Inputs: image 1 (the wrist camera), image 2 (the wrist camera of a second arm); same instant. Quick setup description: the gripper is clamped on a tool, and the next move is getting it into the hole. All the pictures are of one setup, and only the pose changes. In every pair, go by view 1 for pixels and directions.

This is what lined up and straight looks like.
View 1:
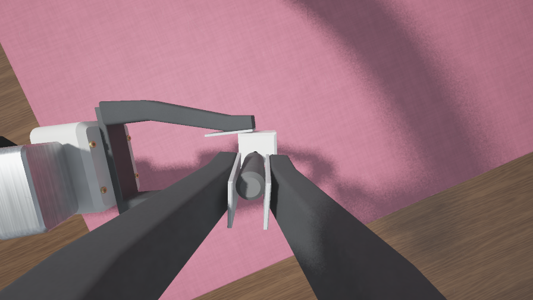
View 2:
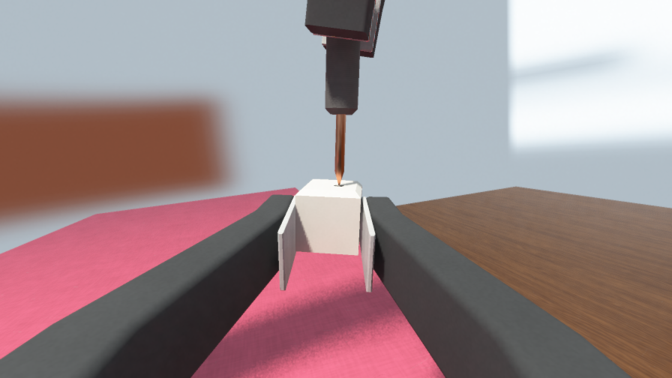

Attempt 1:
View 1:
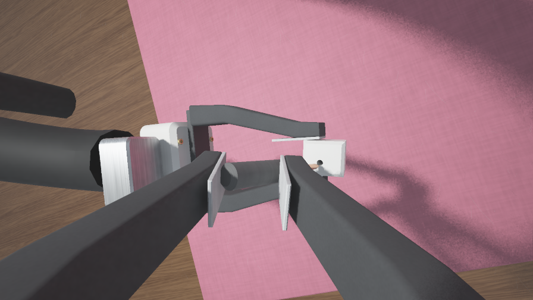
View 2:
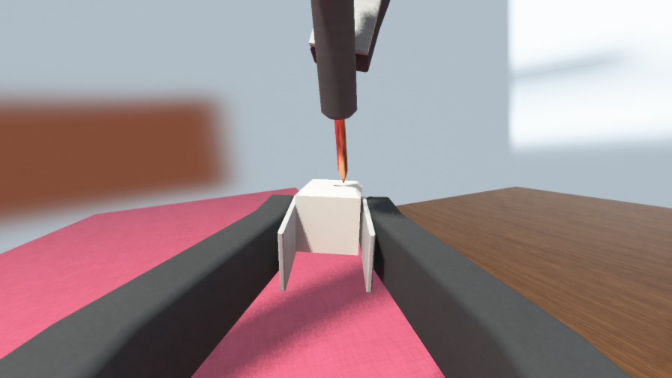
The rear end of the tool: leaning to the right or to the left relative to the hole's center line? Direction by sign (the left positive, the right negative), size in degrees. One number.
22
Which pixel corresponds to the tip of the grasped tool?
(319, 165)
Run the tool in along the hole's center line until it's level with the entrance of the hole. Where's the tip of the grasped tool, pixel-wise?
(319, 165)

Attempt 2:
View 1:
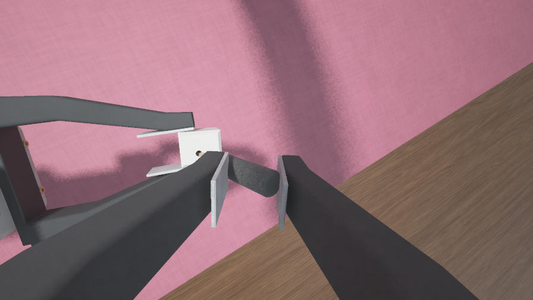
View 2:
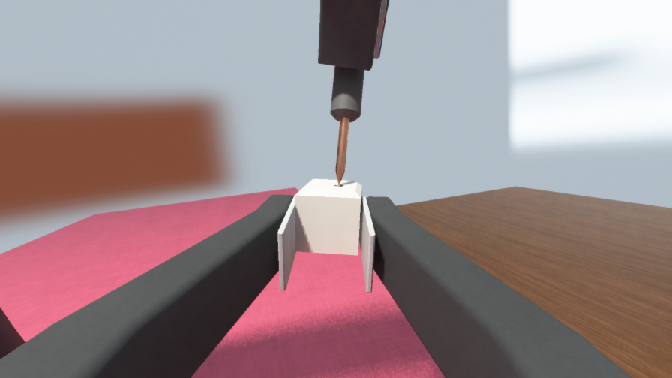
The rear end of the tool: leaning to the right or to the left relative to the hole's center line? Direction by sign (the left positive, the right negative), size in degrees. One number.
-19
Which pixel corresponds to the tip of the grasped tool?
(198, 153)
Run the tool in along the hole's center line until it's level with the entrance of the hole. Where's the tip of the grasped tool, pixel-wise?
(198, 153)
